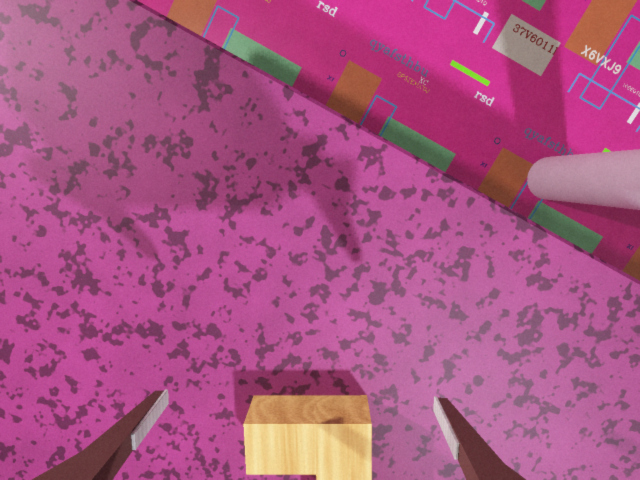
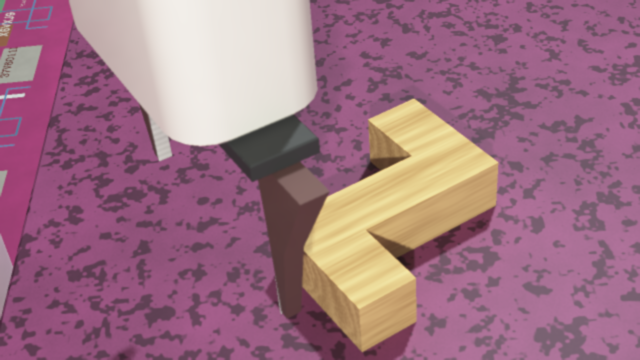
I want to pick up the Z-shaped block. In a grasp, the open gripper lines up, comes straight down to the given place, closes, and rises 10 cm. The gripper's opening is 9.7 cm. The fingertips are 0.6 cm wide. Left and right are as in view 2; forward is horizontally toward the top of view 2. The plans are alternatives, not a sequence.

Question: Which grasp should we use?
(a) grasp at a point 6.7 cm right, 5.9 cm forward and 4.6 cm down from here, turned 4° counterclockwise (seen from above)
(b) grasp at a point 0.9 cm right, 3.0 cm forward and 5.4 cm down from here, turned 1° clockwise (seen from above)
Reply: (a)
